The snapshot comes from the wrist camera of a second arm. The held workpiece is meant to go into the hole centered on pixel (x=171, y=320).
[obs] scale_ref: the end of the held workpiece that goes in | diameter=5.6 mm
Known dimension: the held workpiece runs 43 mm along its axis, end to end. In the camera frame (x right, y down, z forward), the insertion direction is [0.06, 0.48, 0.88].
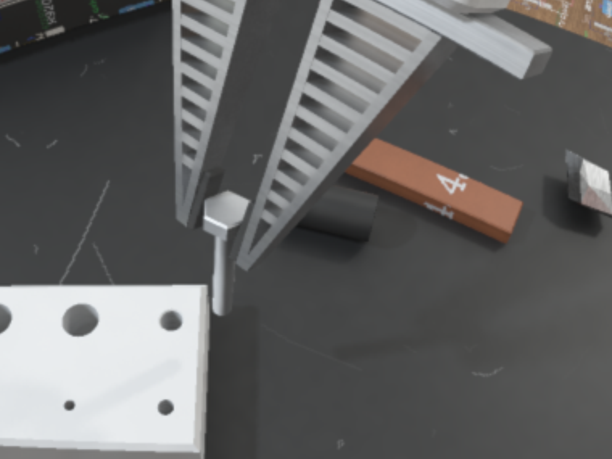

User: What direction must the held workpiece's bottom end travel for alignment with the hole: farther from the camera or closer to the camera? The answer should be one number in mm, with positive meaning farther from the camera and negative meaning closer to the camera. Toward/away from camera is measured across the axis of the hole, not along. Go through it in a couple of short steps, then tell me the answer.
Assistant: Bottom at (222, 307), hole at (171, 320)
Gap along the axis ≈ 18.5 mm
Pushed straight in, it lands at (224, 336)
Its miss has a component of 24.4 px closer to the camera
Scale that way ≈ 2.79 px/mm
Offset = 24.4 / 2.79 = 8.7 mm
So: 8.7
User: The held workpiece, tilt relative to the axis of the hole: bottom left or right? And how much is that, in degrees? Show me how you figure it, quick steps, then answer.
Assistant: Bottom at (222, 307)
30 mm back along its center line: (225, 241)
If it were straight, that would be at (217, 249)
The difference has a component of 9.6 px right
At about 3.9 px/mm, that's 9.6 / 3.9 = 2.5 mm
Its rear end leans asin(2.5 / 30) = 5° that way, so its bottom points left
So: Left, 5°
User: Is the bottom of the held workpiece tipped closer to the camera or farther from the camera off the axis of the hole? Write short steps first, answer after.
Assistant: If it were straight, the held workpiece would be seen about 30° from end-on
It's seen about 35° from end-on
Its rear end leans 35 - 30 = 5° farther from the camera, so its bottom points closer to the camera
So: Closer
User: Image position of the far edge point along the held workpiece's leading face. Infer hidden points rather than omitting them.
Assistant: (220, 300)
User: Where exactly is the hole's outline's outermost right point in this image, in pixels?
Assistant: (182, 318)
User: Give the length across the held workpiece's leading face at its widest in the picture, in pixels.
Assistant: 19 px
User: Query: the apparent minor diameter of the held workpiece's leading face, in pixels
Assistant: 16 px
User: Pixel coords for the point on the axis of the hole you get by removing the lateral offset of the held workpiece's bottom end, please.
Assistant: (165, 290)
